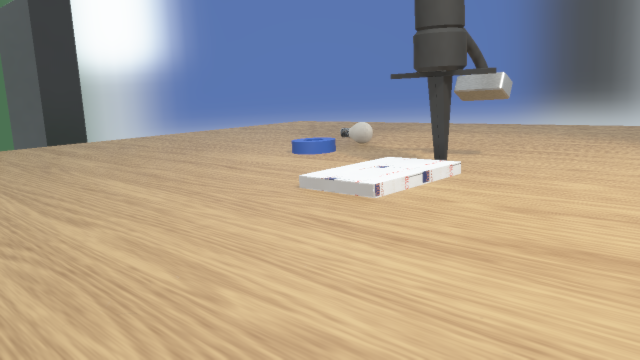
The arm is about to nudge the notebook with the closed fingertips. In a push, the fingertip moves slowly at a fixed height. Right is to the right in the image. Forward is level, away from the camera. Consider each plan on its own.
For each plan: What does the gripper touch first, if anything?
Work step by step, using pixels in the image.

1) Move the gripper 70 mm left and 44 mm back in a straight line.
Path of the gripper's tip: [440, 161] to [385, 170]
Height above the table: 7 mm to 7 mm
After 22 mm, a finger hits the notebook at [419, 158].
Answer: The notebook

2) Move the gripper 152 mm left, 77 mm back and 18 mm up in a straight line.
Path of the gripper's tip: [440, 161] to [308, 161]
Height above the table: 7 mm to 25 mm
After 24 mm, a finger hits the notebook at [417, 158].
Answer: The notebook

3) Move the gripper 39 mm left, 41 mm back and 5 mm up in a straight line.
Path of the gripper's tip: [440, 161] to [413, 164]
Height above the table: 7 mm to 12 mm
After 22 mm, a finger hits the notebook at [424, 159].
Answer: The notebook
